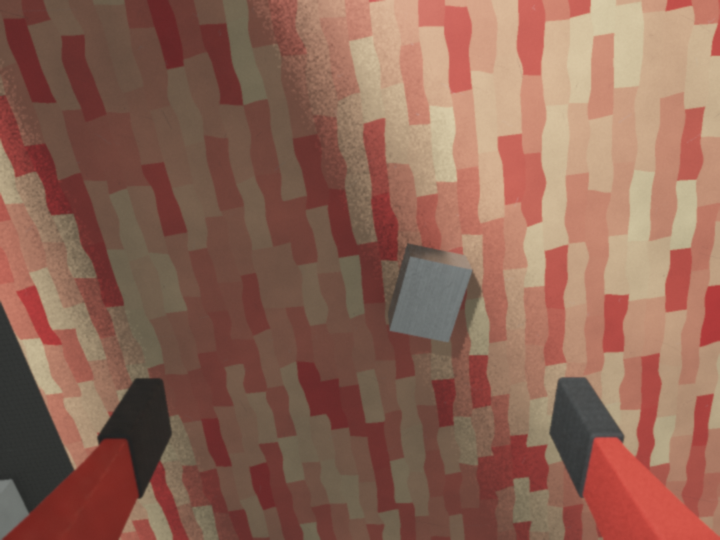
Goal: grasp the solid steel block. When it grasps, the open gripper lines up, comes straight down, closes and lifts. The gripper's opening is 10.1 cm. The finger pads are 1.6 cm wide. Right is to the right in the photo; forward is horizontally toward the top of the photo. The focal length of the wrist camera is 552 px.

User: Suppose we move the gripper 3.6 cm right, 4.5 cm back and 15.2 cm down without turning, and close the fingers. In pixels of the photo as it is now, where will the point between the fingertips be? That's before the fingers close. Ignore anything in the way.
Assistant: [425, 303]

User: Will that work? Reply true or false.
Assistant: true

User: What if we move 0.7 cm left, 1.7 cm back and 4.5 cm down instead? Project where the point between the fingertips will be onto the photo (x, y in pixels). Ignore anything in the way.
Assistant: [341, 367]

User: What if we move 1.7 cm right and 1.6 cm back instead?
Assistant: [420, 454]
